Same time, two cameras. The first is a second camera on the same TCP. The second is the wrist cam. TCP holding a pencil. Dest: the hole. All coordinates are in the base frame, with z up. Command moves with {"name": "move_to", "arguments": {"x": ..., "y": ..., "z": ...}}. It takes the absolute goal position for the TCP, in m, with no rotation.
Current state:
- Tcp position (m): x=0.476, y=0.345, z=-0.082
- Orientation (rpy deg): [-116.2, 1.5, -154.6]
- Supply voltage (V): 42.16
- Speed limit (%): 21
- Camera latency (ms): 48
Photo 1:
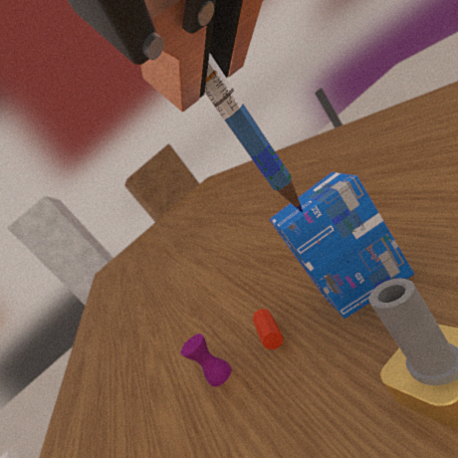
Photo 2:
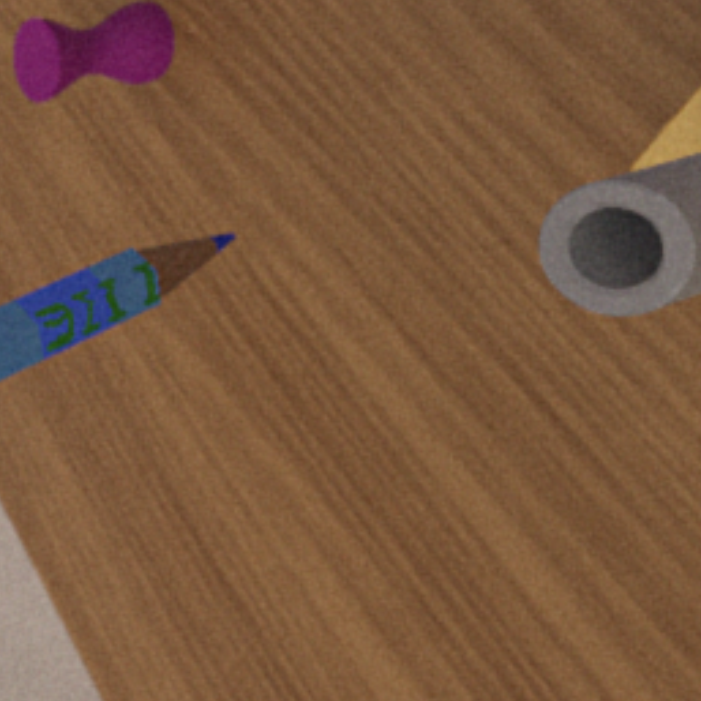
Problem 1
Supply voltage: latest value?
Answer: 42.16 V

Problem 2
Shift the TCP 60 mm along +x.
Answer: {"name": "move_to", "arguments": {"x": 0.536, "y": 0.345, "z": -0.082}}
